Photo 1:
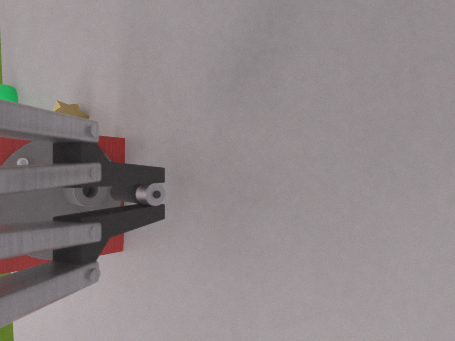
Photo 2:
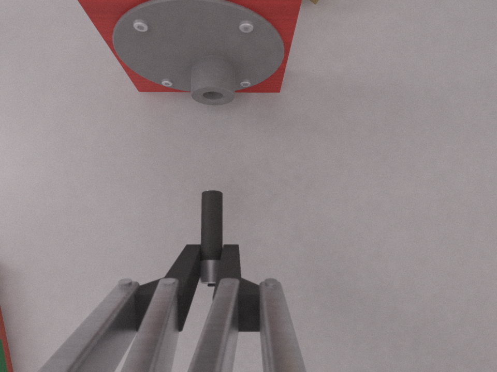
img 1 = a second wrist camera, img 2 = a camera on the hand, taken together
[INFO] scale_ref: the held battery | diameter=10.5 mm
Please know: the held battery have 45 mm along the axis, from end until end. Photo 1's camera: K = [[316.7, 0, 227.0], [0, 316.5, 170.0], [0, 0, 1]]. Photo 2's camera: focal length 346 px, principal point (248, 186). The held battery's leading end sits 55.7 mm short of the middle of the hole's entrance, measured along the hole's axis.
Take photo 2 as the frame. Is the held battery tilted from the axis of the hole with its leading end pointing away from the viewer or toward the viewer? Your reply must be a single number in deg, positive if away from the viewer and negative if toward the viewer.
7.3
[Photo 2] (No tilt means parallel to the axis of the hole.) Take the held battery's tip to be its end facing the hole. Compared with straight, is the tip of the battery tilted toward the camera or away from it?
The tip is tilted 7.3° away from the camera.
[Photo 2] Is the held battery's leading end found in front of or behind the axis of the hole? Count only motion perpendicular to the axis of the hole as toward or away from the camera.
in front
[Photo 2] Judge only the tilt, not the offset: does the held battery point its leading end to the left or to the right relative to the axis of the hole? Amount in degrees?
0.5° left
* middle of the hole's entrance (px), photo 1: (91, 189)
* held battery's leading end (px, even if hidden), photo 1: (118, 191)
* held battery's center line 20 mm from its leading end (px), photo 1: (134, 192)
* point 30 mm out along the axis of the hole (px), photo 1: (112, 191)
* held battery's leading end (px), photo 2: (212, 192)
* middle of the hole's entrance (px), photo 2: (213, 96)
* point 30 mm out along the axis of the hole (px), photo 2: (212, 148)
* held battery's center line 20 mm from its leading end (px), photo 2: (211, 232)
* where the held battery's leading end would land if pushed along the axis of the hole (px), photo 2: (214, 89)
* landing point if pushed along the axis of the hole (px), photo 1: (77, 188)
